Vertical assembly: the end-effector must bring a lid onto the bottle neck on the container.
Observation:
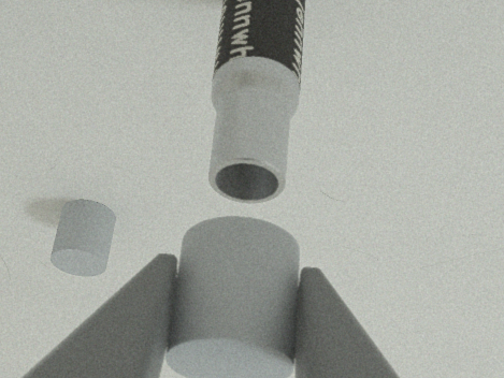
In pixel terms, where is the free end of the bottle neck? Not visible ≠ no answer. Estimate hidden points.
(246,182)
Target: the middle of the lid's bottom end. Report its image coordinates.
(241,247)
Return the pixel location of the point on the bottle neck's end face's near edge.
(249,159)
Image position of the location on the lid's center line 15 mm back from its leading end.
(233,327)
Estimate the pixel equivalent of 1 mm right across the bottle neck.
4.9
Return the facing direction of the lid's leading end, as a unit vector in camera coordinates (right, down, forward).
[0.05, -0.86, 0.51]
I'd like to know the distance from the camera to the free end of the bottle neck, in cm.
15.9 cm
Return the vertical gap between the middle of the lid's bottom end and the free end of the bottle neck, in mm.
25.9
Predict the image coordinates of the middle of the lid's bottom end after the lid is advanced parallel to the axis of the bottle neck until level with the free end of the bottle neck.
(252,127)
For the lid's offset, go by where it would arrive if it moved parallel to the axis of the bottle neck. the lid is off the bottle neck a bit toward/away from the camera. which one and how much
toward, 17.8 mm
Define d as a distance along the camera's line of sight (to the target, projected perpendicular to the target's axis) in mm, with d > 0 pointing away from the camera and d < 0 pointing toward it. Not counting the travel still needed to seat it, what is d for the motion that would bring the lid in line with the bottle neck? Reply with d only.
17.8
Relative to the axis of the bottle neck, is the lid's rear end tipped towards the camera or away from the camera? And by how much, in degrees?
0°
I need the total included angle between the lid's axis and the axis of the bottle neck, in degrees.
0
